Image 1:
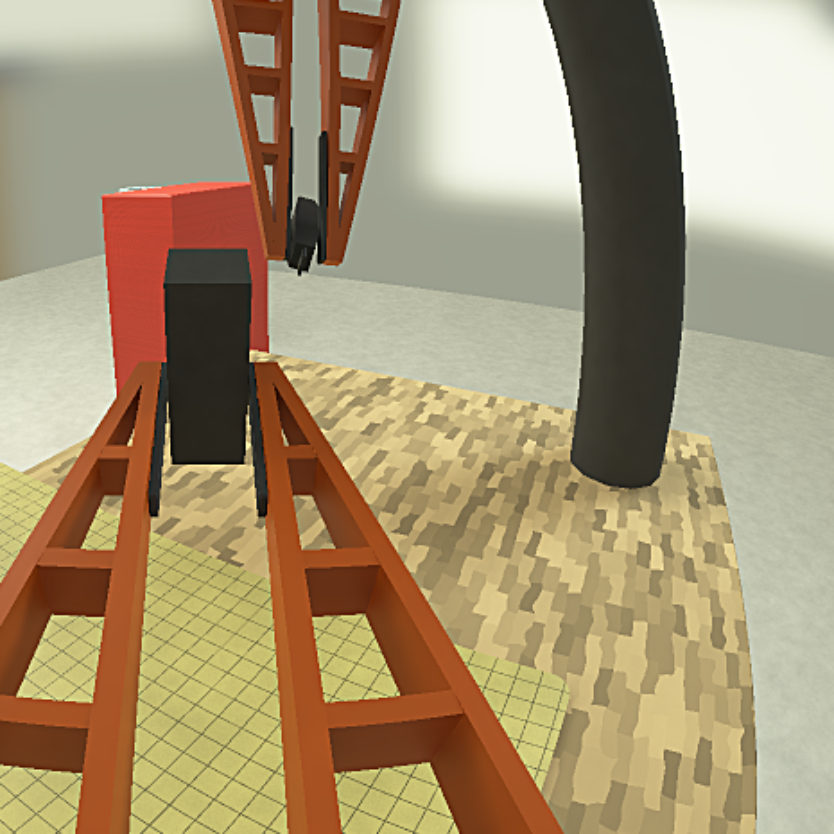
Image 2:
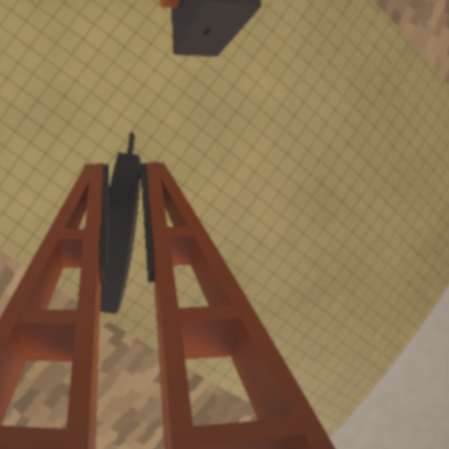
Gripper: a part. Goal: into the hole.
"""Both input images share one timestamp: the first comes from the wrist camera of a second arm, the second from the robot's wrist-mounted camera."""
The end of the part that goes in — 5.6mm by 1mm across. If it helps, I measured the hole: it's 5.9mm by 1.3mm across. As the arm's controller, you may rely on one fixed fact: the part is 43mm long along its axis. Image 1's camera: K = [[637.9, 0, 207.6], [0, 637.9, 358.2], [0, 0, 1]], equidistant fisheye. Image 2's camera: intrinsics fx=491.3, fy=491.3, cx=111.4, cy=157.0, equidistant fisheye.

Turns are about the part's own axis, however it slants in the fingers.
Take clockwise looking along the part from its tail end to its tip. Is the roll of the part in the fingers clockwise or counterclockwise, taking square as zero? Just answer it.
Counterclockwise
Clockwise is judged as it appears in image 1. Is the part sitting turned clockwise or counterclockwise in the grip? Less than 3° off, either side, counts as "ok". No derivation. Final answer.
Clockwise
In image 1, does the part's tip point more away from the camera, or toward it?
Toward
